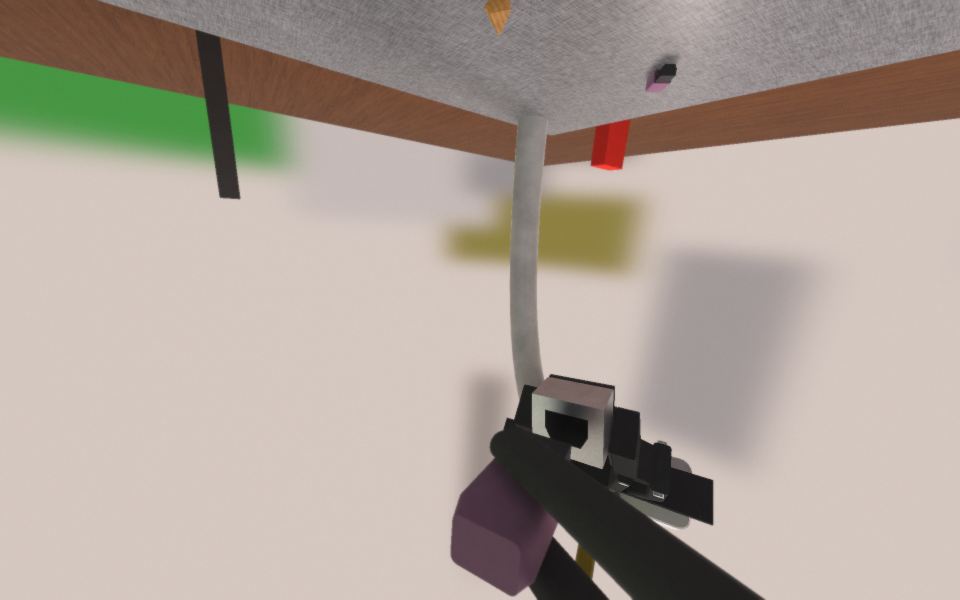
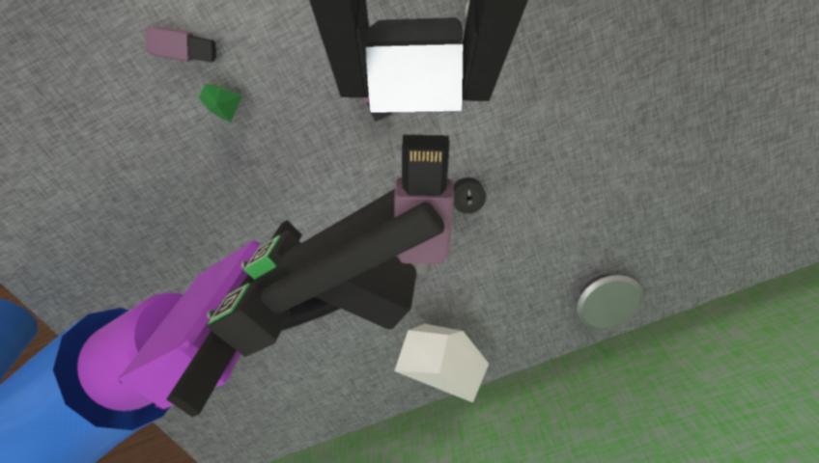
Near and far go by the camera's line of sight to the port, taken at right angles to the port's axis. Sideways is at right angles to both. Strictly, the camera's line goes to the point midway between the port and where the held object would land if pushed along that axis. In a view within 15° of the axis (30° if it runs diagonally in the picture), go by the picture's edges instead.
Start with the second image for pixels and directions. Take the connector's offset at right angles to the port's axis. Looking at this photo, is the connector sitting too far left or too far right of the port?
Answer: It's sitting too far right.
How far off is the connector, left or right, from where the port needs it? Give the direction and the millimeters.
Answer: 2 mm right
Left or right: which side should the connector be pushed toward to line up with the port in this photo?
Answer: left
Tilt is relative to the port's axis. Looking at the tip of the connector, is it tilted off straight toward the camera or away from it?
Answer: Toward
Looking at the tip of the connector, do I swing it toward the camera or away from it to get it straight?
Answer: Away
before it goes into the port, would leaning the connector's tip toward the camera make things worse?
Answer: yes
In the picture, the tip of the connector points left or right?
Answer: right
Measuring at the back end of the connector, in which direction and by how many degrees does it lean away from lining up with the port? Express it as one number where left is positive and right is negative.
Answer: +3°
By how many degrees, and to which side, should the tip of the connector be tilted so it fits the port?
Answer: 3° to the left
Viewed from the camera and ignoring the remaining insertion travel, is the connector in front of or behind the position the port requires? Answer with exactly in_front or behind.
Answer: in_front
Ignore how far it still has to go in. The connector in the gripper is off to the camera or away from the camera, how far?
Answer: To the camera, 3 mm.
